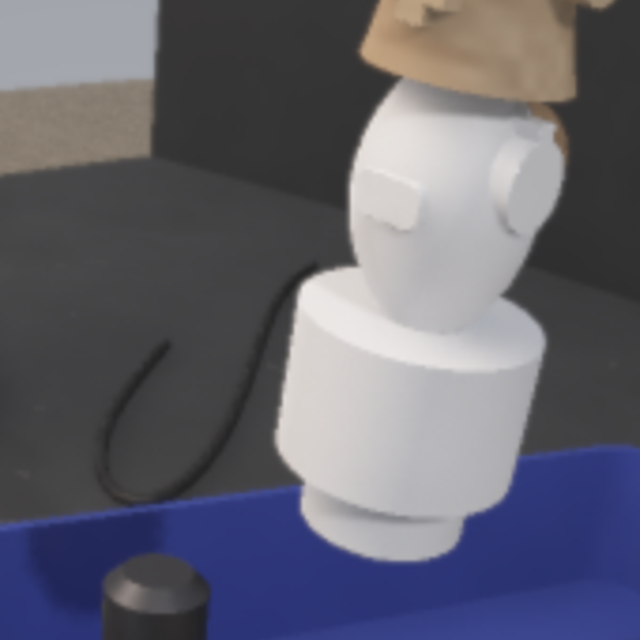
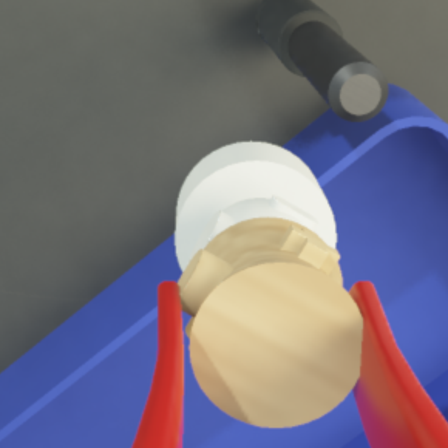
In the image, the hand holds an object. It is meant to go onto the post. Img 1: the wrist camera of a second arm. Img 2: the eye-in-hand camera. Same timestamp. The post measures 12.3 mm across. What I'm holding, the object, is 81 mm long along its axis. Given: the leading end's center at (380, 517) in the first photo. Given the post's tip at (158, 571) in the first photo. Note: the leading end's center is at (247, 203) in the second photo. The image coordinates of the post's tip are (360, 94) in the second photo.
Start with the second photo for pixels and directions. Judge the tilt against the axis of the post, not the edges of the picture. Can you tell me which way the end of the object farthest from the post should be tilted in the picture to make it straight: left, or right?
Right

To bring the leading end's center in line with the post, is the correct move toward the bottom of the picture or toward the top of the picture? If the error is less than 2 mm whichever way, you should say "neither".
Up

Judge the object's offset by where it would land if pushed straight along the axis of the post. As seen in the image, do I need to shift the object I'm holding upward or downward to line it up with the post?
upward

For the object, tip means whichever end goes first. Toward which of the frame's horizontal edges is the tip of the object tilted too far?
Toward the bottom edge

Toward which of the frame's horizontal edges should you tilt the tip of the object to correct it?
Toward the top edge

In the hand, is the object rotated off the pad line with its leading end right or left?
Right
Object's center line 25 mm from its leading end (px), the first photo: (419, 334)
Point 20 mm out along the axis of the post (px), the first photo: (168, 407)
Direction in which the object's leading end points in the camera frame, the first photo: [-0.08, 0.84, 0.53]
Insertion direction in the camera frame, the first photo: [-0.04, 0.89, 0.45]
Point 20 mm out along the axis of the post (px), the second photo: (384, 118)
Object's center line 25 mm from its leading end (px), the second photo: (254, 236)
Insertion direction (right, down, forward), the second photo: [-0.07, -0.36, 0.93]
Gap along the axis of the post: 1.1 mm
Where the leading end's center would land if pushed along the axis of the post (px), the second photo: (247, 201)
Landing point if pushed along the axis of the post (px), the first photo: (379, 525)

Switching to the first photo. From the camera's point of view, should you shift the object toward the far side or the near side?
The near side

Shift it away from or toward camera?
Toward
